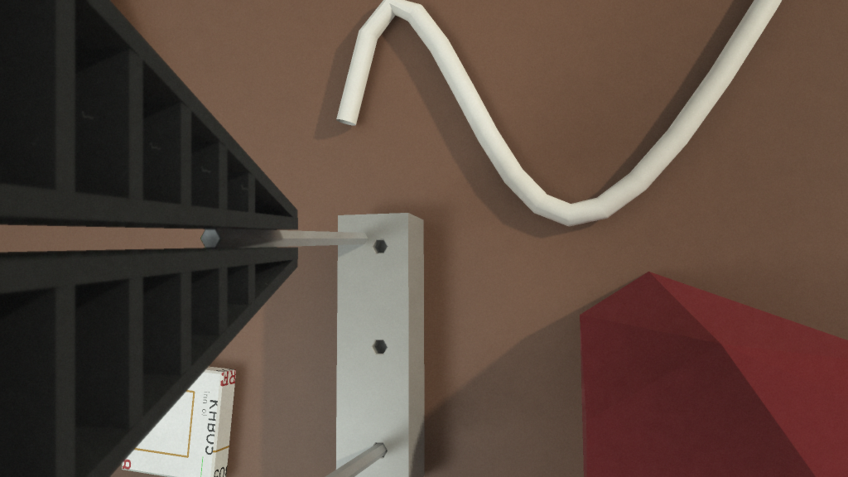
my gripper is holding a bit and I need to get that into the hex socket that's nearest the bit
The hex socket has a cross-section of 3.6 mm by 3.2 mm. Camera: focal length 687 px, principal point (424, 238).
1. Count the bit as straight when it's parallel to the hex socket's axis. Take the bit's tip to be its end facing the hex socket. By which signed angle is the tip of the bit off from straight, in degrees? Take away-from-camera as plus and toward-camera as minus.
+4°
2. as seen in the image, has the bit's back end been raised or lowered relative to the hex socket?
it's been lowered.
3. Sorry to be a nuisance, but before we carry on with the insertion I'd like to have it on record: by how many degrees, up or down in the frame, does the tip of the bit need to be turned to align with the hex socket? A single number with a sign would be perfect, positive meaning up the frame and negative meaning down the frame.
-4°
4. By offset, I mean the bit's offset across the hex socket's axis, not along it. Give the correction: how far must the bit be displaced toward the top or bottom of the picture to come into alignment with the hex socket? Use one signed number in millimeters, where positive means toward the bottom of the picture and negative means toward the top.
+1 mm
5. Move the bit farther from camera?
No
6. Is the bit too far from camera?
Yes
